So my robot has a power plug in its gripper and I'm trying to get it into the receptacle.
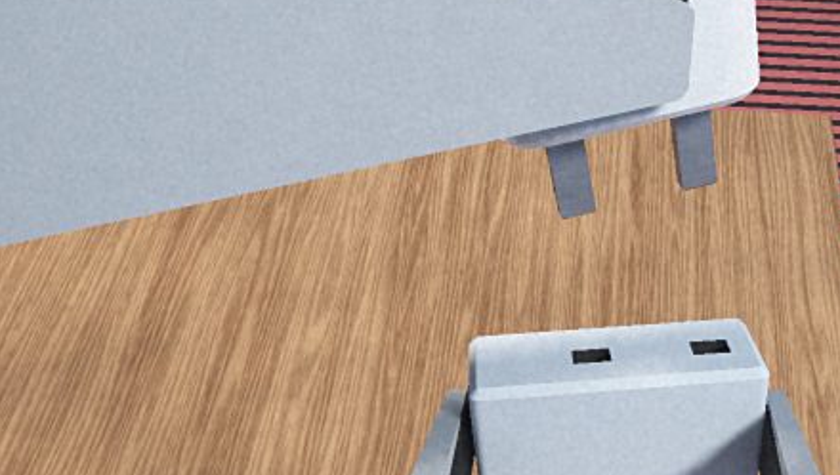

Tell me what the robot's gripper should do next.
Tilt the power plug's tail end 8 deg to the right, pivoting on its tip. Turn it 5 deg clockwise, as seen from its tail end. Shift the power plug 3 mm to the right and 11 mm nearer to the camera. Then guide it straight in.
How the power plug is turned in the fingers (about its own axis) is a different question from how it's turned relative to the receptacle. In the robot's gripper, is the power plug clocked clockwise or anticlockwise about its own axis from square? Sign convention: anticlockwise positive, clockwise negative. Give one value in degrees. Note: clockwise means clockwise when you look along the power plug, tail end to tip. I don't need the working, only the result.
-6
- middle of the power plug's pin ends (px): x=637, y=198
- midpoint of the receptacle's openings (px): x=650, y=351
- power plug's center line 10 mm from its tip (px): x=629, y=143
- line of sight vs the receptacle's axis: 59 deg
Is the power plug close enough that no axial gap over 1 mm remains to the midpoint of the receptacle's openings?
no
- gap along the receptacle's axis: 25 mm
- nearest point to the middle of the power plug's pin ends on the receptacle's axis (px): x=653, y=222
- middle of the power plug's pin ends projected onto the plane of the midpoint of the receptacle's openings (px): x=636, y=322
